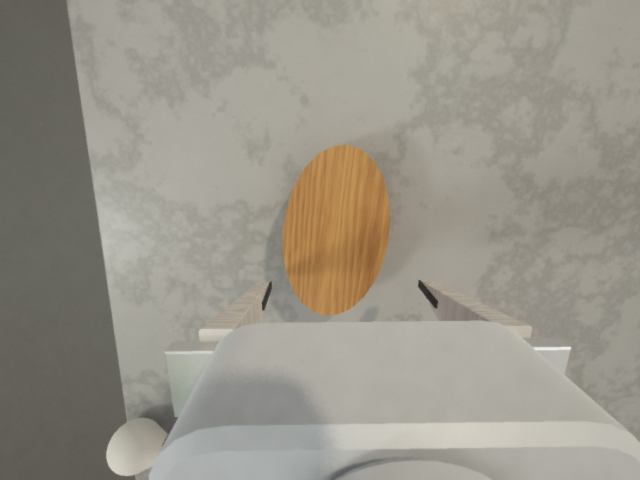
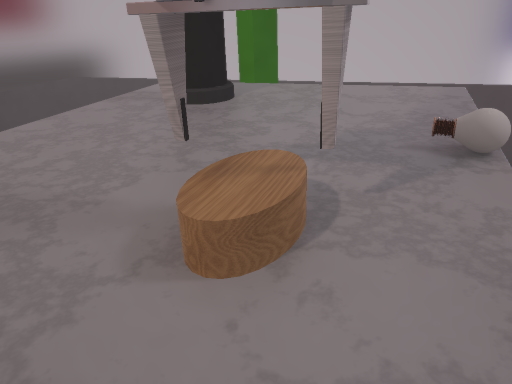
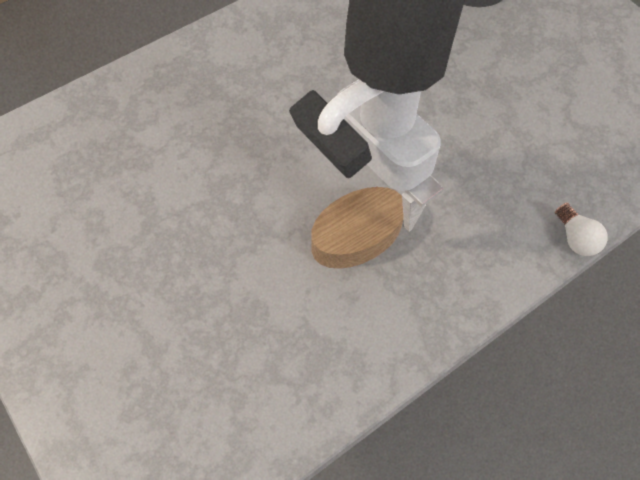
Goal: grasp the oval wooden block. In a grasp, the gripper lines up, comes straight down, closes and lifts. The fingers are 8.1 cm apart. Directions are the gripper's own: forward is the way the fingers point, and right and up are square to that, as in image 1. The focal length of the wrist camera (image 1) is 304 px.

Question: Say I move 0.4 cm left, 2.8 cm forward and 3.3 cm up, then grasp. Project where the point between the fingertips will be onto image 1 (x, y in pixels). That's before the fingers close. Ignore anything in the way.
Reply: (334, 216)

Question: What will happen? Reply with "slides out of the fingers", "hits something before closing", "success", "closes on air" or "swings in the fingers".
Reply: success
